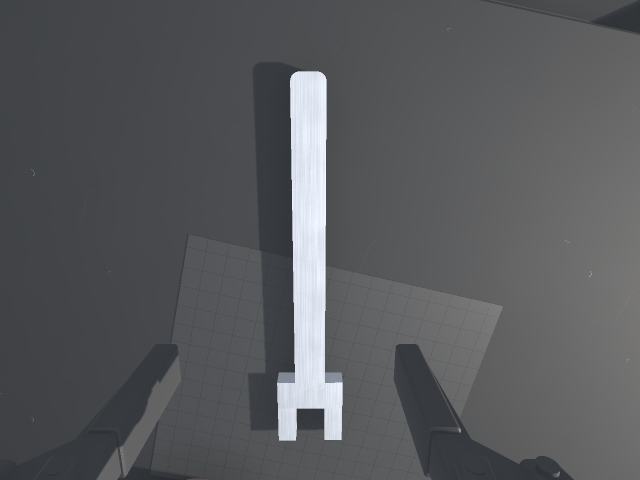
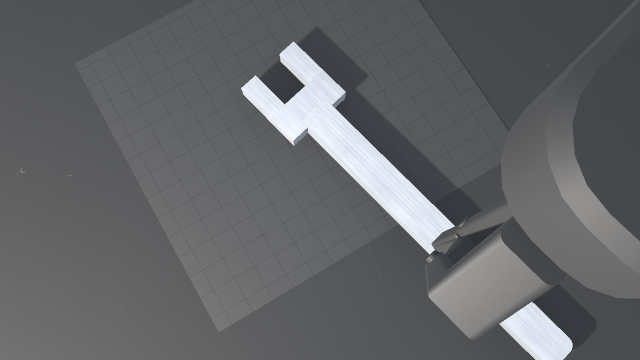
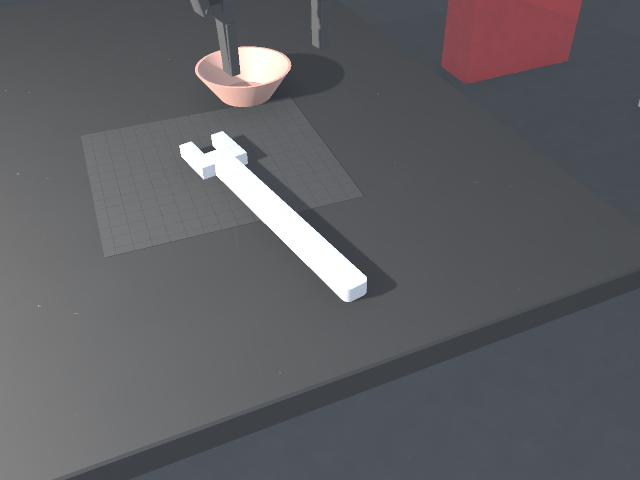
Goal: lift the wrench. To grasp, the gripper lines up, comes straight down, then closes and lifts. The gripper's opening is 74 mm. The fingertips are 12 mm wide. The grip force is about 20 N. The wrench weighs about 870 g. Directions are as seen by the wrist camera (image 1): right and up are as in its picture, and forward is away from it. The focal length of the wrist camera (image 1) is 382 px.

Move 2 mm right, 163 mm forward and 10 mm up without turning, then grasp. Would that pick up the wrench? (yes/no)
yes

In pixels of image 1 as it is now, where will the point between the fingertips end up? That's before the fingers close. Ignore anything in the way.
(307, 282)

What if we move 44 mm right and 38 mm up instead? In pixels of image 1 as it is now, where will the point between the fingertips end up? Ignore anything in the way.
(413, 253)

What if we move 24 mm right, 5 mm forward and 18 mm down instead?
(354, 408)

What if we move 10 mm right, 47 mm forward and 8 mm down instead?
(317, 346)

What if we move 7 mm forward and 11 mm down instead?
(289, 386)

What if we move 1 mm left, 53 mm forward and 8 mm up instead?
(294, 311)

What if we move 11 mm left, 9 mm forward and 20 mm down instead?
(260, 409)

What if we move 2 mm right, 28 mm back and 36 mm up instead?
(285, 262)
